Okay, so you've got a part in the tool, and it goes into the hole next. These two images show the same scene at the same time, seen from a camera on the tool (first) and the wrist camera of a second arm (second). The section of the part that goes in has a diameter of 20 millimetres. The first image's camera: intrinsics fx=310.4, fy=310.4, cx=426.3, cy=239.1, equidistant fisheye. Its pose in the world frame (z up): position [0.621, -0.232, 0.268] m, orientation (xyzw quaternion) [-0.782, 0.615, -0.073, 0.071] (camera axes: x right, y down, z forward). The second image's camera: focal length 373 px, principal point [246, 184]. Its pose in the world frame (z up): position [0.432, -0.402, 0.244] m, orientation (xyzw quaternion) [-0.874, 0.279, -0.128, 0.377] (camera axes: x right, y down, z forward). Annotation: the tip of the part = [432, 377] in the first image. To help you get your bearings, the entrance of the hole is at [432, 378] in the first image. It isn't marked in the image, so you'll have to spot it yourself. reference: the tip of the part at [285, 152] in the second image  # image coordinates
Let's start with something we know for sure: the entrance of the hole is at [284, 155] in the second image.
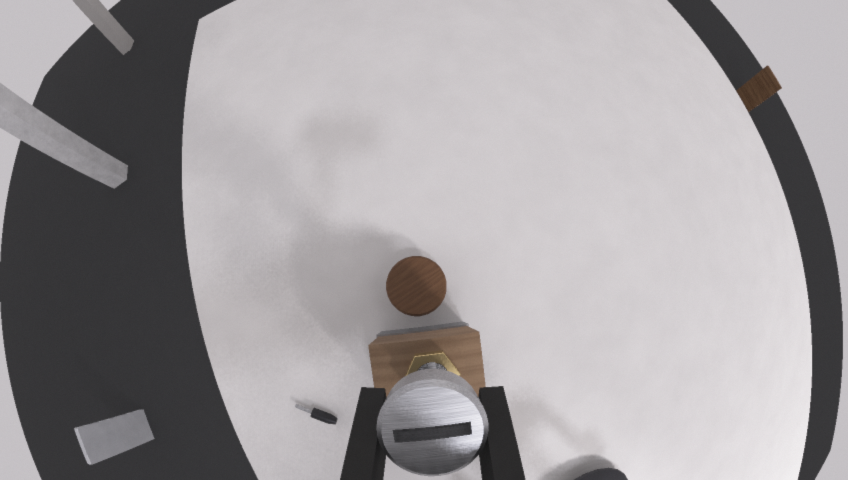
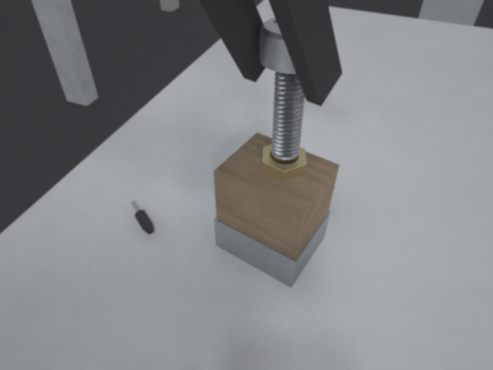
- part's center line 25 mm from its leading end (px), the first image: [432, 387]
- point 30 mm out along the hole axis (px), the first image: [434, 392]
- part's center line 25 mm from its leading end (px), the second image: [287, 121]
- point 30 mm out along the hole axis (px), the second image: [287, 119]
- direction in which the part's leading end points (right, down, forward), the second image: [0.01, 0.76, 0.65]
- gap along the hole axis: 2 mm
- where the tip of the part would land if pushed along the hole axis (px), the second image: [285, 154]
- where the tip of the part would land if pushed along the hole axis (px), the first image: [432, 376]
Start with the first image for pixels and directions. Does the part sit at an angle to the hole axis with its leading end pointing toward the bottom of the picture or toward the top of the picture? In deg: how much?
1 degree down
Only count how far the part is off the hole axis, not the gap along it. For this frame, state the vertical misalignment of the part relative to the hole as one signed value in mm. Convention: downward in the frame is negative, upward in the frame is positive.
+1 mm
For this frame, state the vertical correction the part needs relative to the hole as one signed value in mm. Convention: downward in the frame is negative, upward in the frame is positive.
-1 mm
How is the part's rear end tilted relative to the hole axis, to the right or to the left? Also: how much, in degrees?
2 degrees left
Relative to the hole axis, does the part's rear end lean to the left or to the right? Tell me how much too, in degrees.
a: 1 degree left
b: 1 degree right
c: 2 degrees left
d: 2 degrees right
c
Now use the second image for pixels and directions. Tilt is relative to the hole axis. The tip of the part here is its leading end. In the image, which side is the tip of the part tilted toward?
Right
